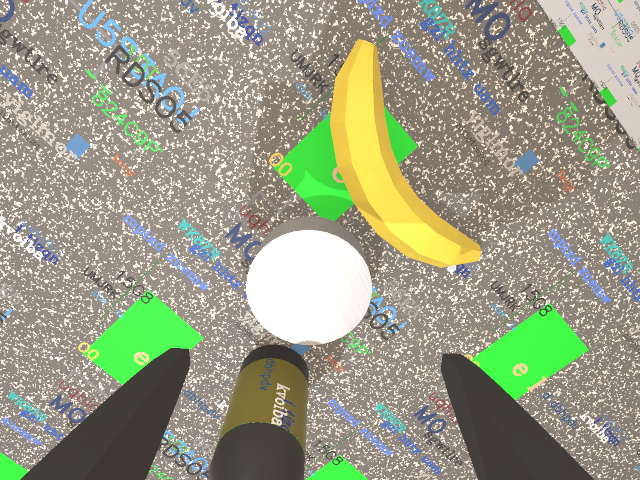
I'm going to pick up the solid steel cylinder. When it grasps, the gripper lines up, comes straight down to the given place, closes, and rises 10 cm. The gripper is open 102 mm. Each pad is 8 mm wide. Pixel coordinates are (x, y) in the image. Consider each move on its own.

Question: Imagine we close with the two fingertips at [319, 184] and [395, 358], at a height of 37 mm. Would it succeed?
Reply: No

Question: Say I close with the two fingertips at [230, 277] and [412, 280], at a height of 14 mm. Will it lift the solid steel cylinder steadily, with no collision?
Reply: Yes.

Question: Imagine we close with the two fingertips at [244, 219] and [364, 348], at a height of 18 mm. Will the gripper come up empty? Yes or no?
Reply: No

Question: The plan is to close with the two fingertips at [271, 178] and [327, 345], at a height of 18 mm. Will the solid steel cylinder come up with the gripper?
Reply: Yes.

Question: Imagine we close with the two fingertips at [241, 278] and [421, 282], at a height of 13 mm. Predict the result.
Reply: It's held firmly, and lifts cleanly.
